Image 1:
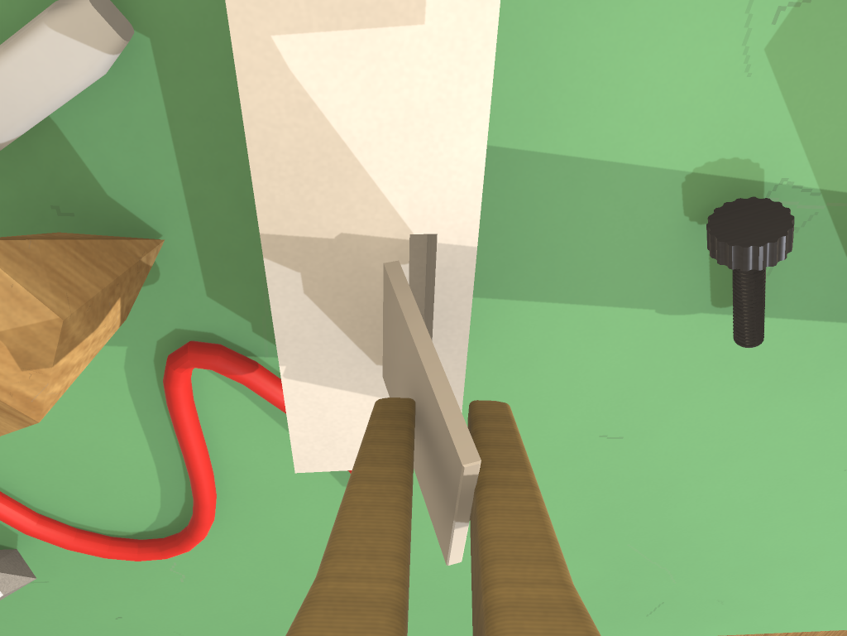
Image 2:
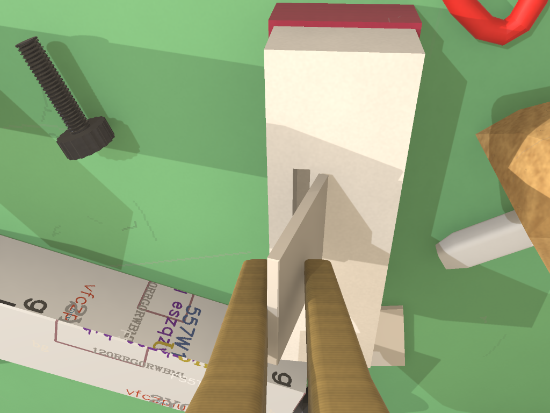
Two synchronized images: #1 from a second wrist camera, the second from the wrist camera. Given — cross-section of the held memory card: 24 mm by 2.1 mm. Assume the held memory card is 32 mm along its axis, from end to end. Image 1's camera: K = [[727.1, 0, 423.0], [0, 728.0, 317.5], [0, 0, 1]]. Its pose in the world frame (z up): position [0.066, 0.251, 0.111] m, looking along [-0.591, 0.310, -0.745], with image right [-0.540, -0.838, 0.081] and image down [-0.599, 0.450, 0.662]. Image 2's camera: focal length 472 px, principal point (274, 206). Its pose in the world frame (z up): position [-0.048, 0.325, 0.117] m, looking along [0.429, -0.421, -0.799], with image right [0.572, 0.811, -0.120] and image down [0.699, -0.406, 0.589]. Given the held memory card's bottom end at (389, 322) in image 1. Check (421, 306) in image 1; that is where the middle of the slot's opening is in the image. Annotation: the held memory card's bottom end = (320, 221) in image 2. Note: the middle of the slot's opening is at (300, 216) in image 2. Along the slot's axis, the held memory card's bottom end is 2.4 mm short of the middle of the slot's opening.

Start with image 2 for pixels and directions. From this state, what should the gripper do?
Swing the held memory card's back end 13° right and 5° to the far side, pivoting on its leading end. Move the held memory card 4.7 mm left and 1.0 mm to the far side. Then guide it straight in.
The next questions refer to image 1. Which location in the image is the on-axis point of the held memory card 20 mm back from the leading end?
(431, 435)
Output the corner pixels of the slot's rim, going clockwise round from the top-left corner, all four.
(409, 234), (437, 233), (430, 367), (407, 368)
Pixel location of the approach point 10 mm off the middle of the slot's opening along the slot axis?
(426, 354)
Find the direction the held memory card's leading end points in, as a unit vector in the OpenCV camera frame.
[-0.29, -0.71, 0.64]
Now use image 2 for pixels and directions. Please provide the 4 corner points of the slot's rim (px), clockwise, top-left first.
(292, 168), (310, 169), (307, 258), (292, 256)
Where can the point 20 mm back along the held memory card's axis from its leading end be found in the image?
(293, 274)
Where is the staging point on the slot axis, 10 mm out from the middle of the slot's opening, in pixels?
(296, 244)
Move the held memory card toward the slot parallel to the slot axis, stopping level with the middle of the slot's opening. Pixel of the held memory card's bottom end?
(321, 215)
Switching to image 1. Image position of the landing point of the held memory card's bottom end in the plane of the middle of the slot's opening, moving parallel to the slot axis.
(388, 311)
